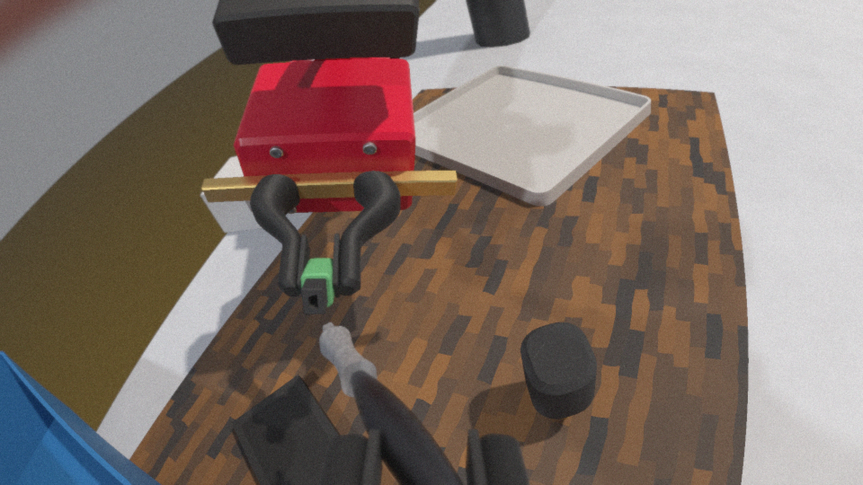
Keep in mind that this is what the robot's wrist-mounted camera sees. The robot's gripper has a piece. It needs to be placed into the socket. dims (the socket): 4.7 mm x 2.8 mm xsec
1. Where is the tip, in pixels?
(327, 330)
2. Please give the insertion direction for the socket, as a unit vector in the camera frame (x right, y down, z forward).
[-0.11, -0.29, 0.95]
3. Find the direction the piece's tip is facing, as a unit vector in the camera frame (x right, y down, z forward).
[-0.46, -0.24, 0.85]
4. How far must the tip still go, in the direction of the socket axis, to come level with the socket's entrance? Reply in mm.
18.1 mm
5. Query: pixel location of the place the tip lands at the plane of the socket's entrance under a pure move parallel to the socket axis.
(333, 301)
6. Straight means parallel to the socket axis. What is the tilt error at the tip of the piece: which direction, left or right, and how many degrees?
Left, 20°
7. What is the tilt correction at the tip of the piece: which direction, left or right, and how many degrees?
Right, 20°
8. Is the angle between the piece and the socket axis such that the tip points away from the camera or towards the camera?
away
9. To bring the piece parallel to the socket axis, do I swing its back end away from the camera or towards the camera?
away
